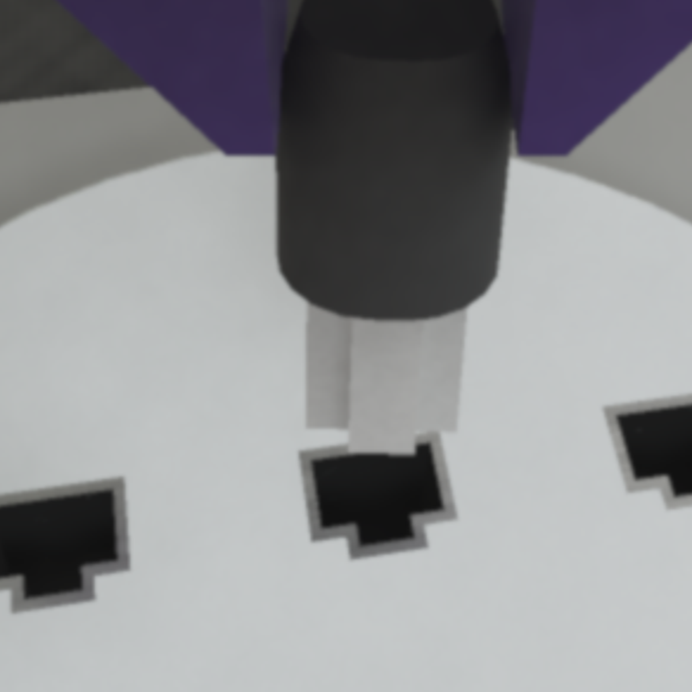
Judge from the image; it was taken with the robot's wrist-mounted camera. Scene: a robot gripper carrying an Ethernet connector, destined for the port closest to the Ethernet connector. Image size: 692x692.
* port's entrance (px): (377, 484)
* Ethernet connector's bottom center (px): (380, 400)
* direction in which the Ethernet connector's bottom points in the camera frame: [-0.03, 0.85, 0.53]
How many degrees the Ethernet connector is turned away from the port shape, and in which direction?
11° clockwise
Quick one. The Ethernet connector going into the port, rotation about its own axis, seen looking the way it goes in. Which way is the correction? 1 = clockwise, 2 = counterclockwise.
2
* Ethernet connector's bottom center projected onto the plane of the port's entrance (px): (365, 542)
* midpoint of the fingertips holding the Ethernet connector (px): (395, 78)
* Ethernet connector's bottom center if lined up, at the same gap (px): (394, 336)
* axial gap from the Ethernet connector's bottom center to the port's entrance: 30 mm
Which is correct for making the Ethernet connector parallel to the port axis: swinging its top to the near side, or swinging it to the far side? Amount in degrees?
near side, 17 degrees
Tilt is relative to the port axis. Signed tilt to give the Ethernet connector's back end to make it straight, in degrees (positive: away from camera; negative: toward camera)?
-17°
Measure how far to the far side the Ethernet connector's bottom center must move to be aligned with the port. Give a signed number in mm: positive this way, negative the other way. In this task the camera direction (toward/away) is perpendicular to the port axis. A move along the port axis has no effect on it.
+6
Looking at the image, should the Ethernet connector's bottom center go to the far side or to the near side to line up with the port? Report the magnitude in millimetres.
far side, 6 mm
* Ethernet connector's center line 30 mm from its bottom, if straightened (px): (404, 187)
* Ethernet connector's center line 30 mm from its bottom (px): (395, 87)
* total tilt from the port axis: 17 degrees
